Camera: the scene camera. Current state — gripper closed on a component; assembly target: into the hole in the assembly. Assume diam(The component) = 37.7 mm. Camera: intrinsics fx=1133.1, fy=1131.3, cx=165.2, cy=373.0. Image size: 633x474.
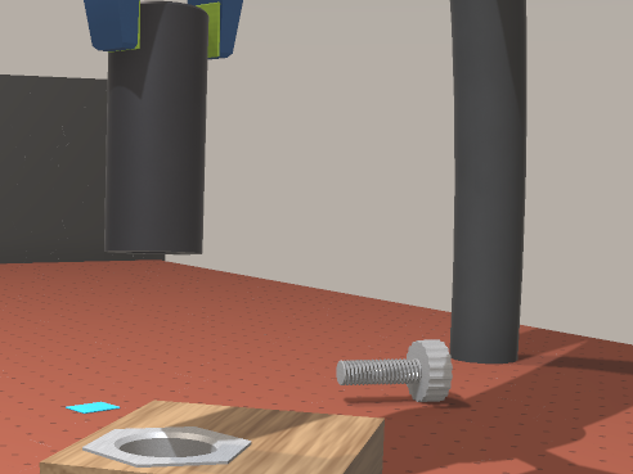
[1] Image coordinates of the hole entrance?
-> [168, 444]

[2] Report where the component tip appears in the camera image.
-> [153, 252]

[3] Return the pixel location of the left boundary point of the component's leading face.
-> [104, 251]

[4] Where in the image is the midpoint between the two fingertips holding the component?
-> [164, 54]

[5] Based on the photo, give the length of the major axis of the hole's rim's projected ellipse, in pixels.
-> 98 px

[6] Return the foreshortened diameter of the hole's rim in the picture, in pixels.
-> 23 px

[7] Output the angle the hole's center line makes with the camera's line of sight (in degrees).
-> 76 degrees

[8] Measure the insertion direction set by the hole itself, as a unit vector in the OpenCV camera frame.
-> [-0.01, 0.98, 0.18]

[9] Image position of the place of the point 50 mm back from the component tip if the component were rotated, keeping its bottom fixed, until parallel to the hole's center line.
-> [154, 119]

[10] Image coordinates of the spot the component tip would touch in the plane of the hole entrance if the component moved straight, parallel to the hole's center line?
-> [151, 442]

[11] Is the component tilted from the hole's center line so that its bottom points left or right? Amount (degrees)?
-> left, 1 degree

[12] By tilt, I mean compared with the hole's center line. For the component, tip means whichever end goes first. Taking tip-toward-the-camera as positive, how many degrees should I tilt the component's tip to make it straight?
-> -6 degrees

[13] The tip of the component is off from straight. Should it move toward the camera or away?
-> away

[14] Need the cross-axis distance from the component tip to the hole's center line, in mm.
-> 7 mm
